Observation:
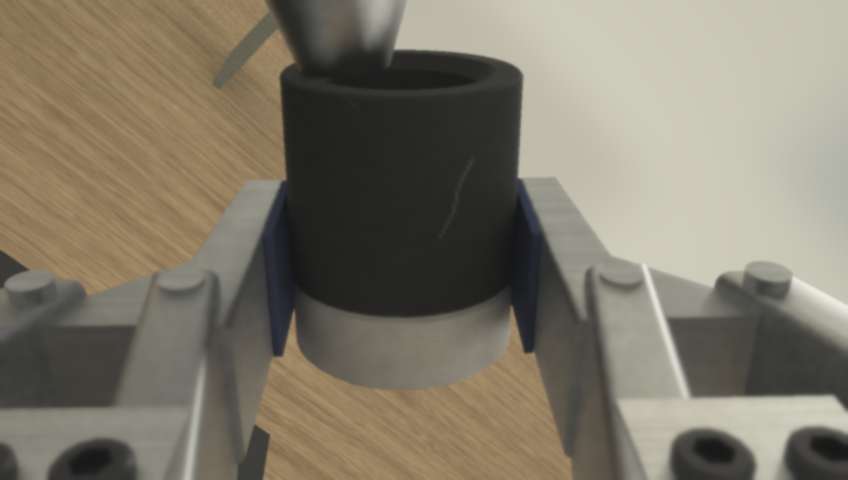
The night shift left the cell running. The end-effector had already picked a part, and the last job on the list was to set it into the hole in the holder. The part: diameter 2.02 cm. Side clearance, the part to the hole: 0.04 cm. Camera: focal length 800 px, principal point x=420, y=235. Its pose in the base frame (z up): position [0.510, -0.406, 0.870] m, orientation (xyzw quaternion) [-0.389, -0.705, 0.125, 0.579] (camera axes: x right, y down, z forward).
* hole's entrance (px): x=401, y=69
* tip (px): x=345, y=66
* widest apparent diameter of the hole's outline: 159 px
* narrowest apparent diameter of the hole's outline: 31 px
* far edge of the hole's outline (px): x=399, y=55
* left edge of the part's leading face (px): x=299, y=69
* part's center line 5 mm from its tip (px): x=340, y=26
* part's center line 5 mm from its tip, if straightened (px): x=343, y=26
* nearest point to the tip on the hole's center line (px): x=401, y=63
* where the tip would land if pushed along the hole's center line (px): x=345, y=73

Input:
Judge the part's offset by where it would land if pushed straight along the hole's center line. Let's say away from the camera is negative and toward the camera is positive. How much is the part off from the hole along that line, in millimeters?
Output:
+2.0 mm

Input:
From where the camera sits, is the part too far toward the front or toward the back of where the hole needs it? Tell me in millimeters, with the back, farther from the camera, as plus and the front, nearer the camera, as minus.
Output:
-2.0 mm

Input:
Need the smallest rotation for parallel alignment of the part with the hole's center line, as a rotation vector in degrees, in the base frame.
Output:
[-4, -2, -2]

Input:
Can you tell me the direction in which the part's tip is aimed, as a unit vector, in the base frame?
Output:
[-0.03, 0.76, -0.65]

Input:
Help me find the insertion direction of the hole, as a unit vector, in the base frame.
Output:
[0.02, 0.72, -0.70]

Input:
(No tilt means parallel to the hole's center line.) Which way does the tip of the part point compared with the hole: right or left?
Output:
Right

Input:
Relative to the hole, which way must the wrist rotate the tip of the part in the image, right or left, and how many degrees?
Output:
Left, 4 degrees

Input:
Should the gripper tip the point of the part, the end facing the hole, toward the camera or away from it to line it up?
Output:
Toward the camera

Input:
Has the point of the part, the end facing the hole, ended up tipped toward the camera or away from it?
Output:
Away from it
